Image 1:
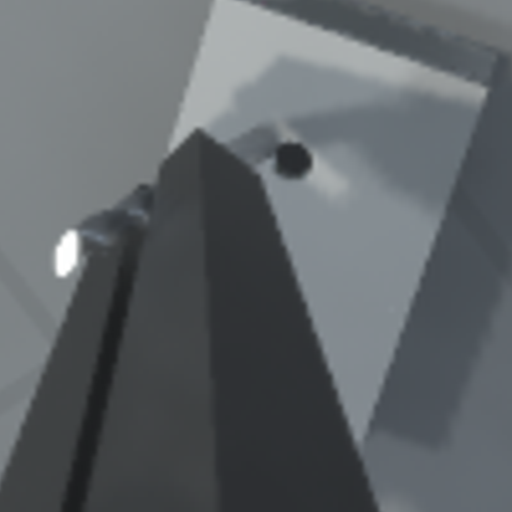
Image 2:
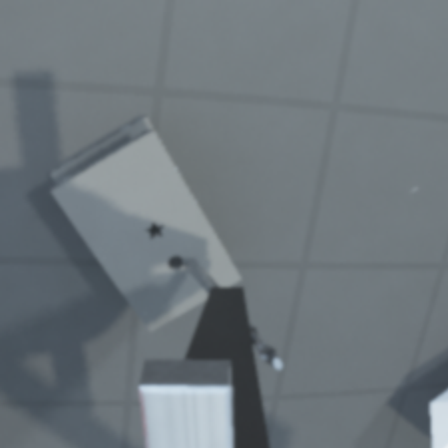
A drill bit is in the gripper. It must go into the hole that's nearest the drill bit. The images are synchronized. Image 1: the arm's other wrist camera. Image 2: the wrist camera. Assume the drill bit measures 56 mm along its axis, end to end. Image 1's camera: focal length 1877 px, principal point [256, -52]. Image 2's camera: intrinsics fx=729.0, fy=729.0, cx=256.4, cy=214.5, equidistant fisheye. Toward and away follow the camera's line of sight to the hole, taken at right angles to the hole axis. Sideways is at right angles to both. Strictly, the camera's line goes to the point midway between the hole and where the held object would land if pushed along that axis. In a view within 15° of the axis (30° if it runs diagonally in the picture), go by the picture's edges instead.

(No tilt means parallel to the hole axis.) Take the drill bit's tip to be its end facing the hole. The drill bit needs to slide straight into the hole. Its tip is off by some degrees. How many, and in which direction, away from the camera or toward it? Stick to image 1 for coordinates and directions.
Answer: 4 degrees, away from the camera.
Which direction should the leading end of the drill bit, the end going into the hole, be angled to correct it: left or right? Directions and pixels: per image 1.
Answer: left
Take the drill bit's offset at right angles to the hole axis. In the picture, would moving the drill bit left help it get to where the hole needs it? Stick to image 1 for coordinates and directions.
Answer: No
